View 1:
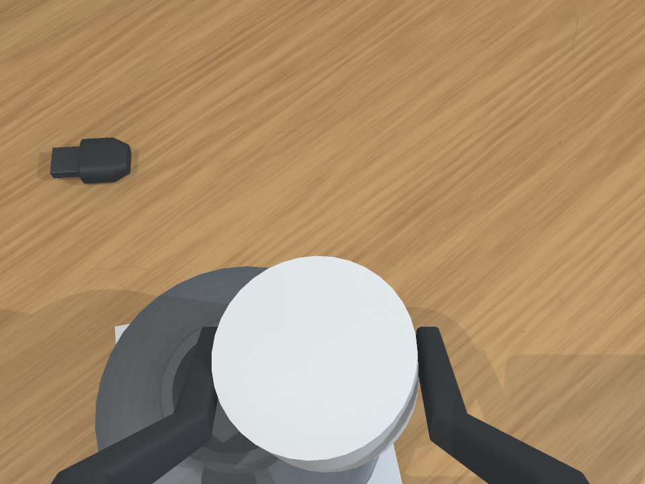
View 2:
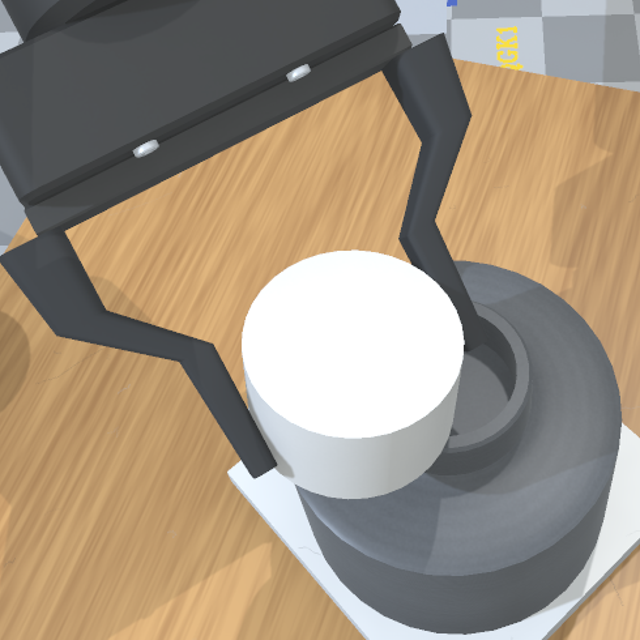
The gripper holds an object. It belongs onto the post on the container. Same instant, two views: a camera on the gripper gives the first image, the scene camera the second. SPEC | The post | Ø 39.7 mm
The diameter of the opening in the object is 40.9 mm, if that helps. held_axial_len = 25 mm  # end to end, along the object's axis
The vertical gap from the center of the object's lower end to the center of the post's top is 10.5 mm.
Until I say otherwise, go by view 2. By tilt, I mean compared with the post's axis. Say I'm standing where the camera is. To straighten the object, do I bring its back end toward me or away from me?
Toward
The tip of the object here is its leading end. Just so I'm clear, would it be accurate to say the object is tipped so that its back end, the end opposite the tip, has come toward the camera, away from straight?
No
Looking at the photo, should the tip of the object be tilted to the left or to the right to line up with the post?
To the right.
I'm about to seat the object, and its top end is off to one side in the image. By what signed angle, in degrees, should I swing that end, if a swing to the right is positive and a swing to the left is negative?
-7.1°
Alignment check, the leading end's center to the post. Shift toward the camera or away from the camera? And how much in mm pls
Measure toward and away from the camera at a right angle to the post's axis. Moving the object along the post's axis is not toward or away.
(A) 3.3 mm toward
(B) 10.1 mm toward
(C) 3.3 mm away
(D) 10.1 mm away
D
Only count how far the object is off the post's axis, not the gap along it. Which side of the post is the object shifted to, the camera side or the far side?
The camera side, 10.1 mm.
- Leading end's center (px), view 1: (327, 378)
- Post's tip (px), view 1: (234, 388)
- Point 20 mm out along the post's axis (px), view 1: (225, 370)
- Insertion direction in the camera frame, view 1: [0.00, 0.40, 0.92]
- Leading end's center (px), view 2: (351, 403)
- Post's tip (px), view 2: (445, 369)
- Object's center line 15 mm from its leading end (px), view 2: (352, 366)
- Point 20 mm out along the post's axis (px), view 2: (442, 326)
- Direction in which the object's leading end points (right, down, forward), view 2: [-0.02, 0.67, 0.74]
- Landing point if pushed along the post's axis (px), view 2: (356, 424)
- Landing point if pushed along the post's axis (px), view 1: (327, 387)
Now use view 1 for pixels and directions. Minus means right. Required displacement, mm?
24.0 mm
